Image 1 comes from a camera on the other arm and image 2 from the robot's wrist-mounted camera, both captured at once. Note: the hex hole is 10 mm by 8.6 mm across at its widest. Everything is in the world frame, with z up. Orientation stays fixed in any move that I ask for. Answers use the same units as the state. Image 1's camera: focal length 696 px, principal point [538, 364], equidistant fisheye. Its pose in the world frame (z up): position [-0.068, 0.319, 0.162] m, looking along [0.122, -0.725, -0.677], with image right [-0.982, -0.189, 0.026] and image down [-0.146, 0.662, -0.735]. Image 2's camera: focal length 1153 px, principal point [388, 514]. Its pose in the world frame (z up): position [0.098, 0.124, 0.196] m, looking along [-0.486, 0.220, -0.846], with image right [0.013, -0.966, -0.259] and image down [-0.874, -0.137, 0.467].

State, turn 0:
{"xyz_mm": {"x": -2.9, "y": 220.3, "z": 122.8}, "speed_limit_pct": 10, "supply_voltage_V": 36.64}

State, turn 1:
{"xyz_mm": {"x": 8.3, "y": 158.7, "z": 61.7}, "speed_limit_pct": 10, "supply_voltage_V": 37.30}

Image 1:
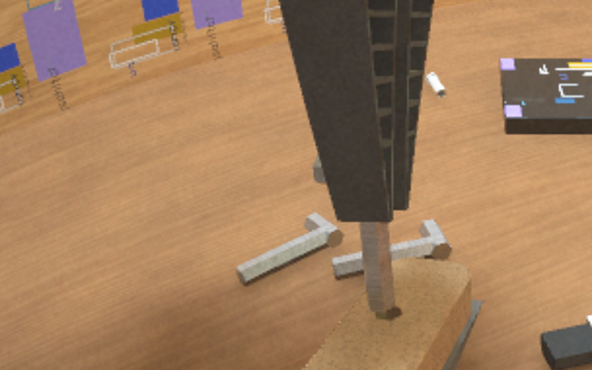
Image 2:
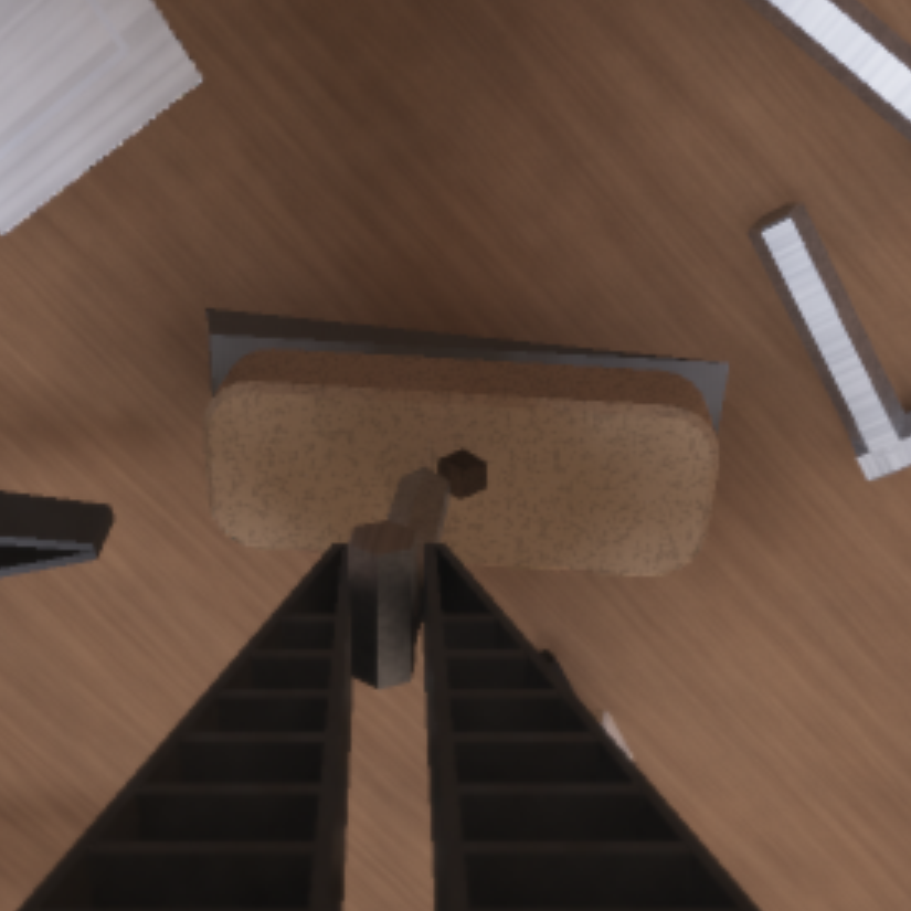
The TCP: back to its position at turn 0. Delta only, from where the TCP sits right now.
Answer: {"x": -11.2, "y": 61.6, "z": 61.1}
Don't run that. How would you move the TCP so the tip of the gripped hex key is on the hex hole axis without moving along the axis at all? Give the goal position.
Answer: {"x": 8.7, "y": 153.0, "z": 60.9}
